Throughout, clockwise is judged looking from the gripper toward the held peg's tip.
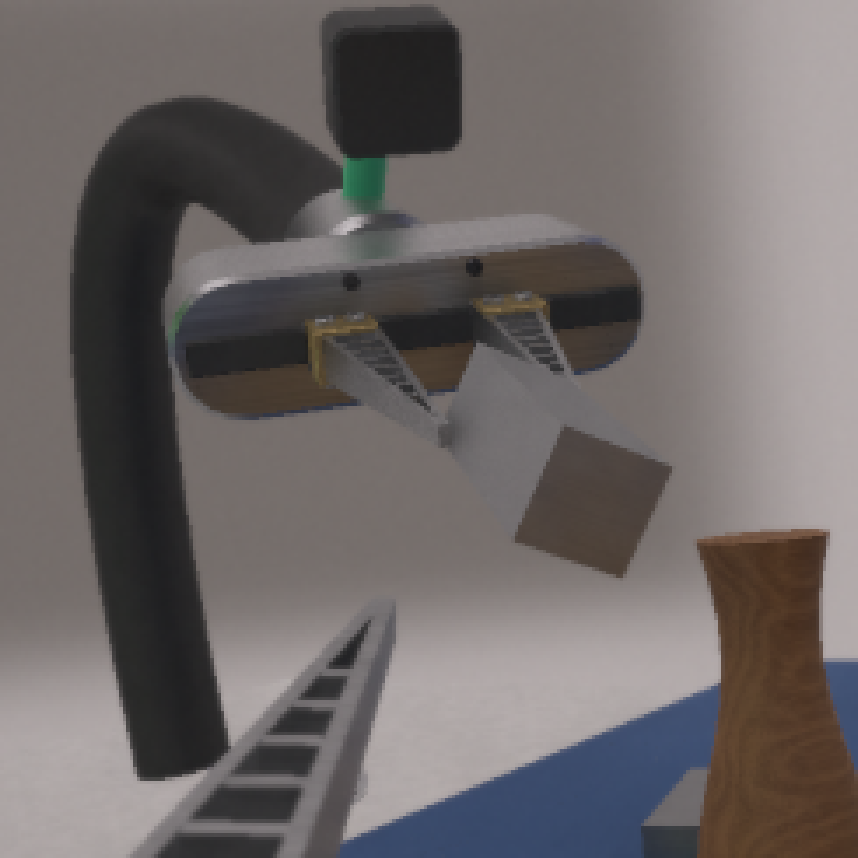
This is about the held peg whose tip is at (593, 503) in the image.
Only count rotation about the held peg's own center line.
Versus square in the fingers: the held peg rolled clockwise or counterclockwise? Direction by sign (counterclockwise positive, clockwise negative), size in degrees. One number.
28
